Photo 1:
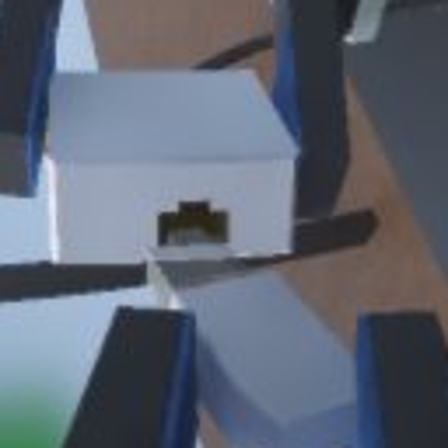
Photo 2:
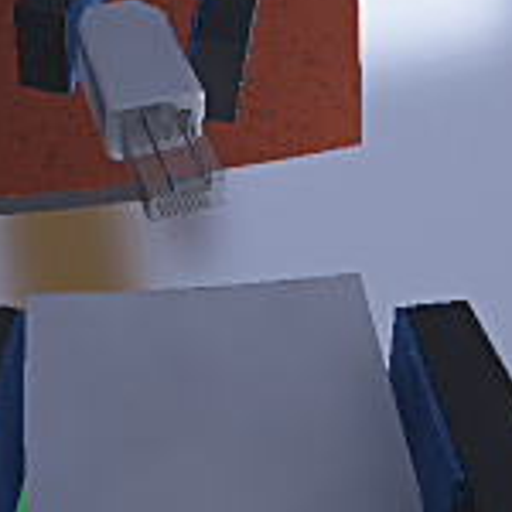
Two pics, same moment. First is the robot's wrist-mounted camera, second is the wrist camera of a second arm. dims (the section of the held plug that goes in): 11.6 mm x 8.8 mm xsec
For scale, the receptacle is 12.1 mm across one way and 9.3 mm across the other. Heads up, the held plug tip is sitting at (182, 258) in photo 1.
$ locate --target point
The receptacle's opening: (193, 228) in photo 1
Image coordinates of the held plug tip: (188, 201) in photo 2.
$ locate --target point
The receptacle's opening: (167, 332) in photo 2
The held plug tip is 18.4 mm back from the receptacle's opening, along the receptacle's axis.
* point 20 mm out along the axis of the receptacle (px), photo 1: (213, 294)
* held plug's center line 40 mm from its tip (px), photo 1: (313, 428)
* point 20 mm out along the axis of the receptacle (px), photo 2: (155, 217)
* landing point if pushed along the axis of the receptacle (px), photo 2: (202, 310)
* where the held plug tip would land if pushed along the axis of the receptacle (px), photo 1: (167, 199)

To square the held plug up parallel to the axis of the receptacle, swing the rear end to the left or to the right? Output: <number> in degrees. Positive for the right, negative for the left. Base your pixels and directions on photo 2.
14

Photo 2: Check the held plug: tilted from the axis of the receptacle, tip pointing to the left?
no

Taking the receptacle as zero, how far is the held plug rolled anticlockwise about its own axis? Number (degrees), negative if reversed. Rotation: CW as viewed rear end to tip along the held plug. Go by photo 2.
0

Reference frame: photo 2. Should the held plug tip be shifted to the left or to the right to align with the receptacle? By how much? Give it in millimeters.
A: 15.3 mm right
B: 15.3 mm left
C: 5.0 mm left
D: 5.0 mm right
C

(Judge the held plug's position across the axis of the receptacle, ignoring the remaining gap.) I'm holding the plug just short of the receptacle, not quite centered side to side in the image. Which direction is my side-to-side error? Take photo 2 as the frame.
Rightward.

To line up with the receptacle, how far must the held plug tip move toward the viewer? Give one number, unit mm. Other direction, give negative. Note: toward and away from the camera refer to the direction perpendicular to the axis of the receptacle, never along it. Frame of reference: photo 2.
-5.8

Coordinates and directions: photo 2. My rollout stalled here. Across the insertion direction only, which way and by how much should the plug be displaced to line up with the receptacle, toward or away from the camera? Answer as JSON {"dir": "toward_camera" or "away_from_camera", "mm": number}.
{"dir": "away_from_camera", "mm": 5.8}

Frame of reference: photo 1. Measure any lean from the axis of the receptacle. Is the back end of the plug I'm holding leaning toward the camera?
No.

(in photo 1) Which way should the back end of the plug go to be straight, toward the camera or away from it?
Toward the camera, by 4°.
